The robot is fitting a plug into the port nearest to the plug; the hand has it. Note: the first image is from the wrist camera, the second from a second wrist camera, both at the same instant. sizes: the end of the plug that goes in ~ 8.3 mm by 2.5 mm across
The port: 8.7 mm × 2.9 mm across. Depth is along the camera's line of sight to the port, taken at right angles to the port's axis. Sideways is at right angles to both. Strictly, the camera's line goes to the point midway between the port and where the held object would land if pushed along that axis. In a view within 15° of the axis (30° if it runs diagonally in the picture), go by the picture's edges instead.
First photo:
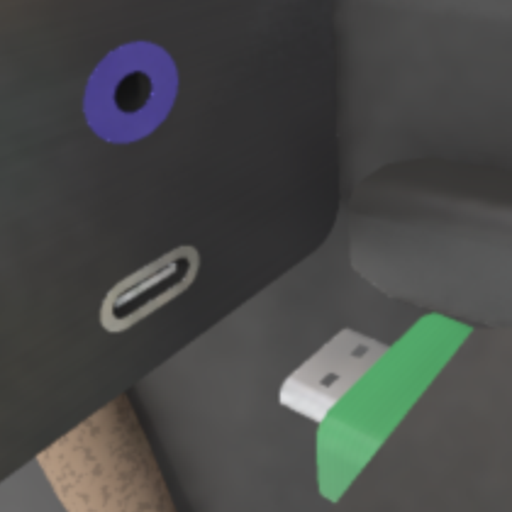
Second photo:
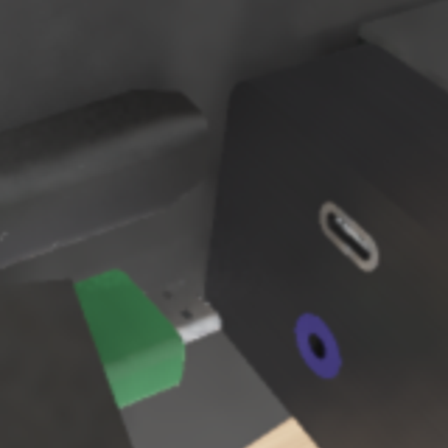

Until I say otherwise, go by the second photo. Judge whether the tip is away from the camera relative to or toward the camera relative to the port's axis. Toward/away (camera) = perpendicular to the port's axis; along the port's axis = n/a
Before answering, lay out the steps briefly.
The second photo: tip at (200, 303), port at (348, 236)
The first photo: tip at (315, 363), port at (152, 286)
Let g be the gap along the axis, d the offset away from the second photo's camera, and s the offset downward in the second photo
s ≈ 1.6 mm
In the second photo it looks 17.5 mm out along the axis: 0.83 g + 0.56 d = 17.5
In the first photo it looks 1.5 mm across the axis (down is positive): -1.0 d + 0.1 s = 1.5
Solving: g = 22.0 mm, d = -1.3 mm
So: Toward

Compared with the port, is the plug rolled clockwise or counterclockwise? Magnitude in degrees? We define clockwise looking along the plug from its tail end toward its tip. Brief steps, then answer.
Across its tip, its midline runs from (180, 283) to (221, 325)
Matched to the port, that would run from (180, 282) to (221, 326)
So it's rolled about 2° counterclockwise
So: Counterclockwise, 2 deg

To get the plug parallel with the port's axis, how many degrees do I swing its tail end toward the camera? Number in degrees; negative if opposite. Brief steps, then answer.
Tip at (200, 303)
10 mm back along its center line: (126, 332)
If it were straight, that would be at (123, 331)
The difference has a component of 2.1 px toward the camera
At about 2.93 px/mm, that's 2.1 / 2.93 = 0.7 mm
Its tail end leans asin(0.7 / 10) = 4° that way, so its tip points away from the camera
So: -4

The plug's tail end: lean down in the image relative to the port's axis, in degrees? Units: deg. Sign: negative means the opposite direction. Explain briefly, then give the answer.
Tip at (200, 303)
10 mm back along its center line: (126, 332)
If it were straight, that would be at (123, 331)
The difference has a component of 1.7 px down in the image
At about 8.85 px/mm, that's 1.7 / 8.85 = 0.2 mm
Its tail end leans asin(0.2 / 10) = 1° that way, so its tip points up in the image
So: 1
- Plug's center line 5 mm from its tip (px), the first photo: (360, 384)
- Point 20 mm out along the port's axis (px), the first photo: (314, 341)
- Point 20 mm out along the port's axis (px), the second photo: (205, 286)
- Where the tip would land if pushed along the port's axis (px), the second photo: (359, 246)
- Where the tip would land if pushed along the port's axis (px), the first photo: (133, 298)
